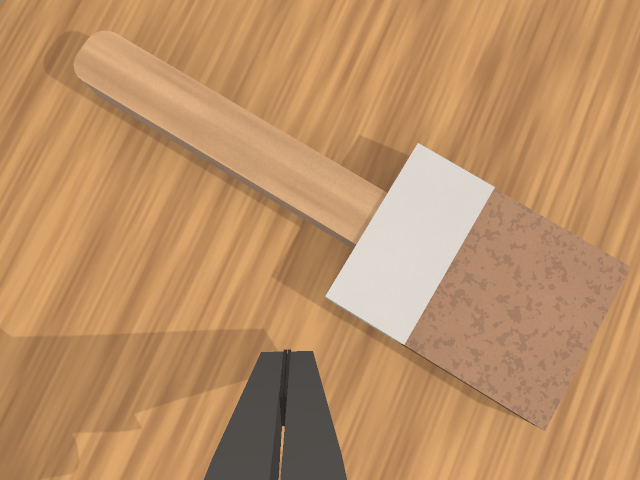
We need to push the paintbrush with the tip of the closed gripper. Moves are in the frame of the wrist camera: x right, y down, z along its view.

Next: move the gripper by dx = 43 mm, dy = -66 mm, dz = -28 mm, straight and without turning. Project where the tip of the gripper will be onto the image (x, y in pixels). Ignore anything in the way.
[464, 112]

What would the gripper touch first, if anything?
Nothing

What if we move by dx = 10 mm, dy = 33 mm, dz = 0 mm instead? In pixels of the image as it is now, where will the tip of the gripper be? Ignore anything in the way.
[323, 476]
